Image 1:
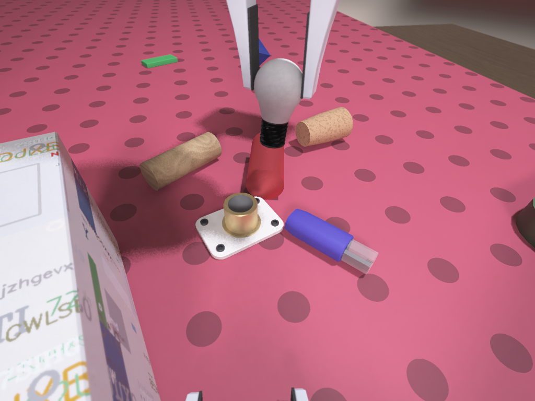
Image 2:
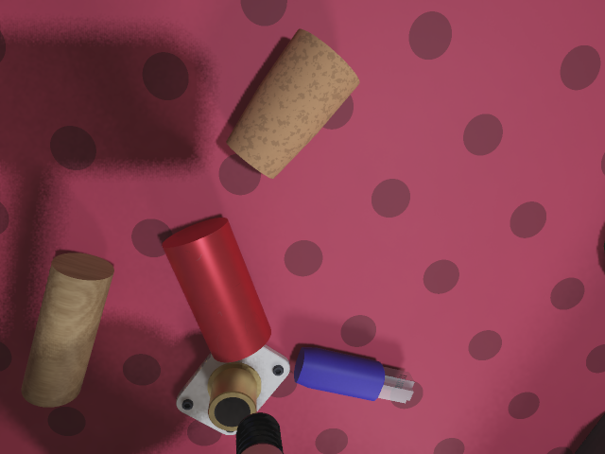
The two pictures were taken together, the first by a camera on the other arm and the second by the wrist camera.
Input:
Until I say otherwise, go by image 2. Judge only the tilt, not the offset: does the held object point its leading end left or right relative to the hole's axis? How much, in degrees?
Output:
3° left
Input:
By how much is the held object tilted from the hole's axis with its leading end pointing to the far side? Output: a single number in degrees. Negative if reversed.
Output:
+5
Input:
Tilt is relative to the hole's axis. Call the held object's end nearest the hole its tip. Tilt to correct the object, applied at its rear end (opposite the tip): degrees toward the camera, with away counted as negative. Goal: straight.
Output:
-5°
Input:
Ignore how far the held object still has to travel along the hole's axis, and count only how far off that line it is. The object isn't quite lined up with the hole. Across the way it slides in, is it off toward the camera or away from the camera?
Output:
toward
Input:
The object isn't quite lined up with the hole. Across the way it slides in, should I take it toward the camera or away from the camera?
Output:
away
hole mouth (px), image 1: (240, 203)
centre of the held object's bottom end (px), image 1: (272, 142)
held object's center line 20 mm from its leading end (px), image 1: (276, 105)
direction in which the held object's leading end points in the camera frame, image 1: [-0.11, 0.76, 0.64]
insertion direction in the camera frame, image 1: [-0.02, 0.73, 0.68]
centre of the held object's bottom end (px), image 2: (258, 430)
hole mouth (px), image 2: (232, 412)
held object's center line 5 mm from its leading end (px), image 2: (258, 442)
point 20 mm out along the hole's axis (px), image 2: (228, 453)
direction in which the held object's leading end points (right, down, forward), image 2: [-0.14, -0.20, 0.97]
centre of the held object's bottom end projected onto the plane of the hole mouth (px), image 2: (258, 368)
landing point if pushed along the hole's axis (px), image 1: (270, 187)
